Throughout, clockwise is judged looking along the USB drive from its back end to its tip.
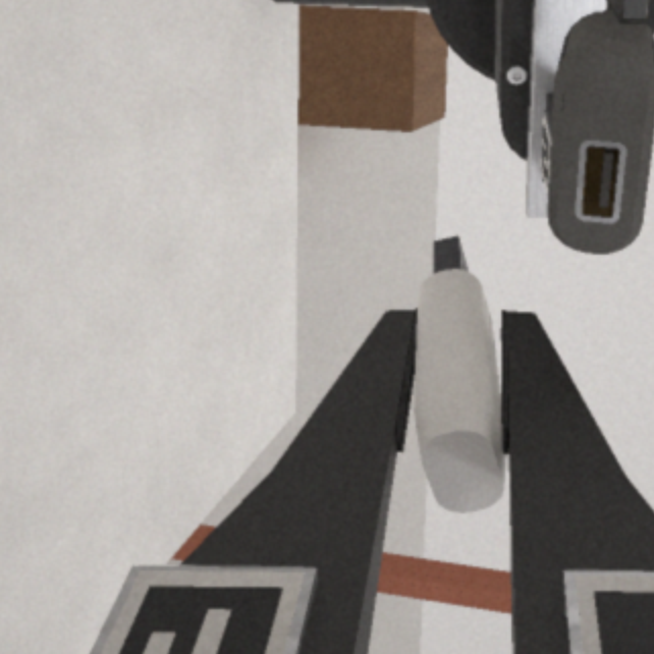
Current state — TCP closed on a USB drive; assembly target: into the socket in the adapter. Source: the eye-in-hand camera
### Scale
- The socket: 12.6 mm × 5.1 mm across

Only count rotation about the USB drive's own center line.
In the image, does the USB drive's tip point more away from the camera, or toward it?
away
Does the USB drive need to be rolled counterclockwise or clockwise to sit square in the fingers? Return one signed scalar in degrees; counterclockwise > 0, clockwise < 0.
-13
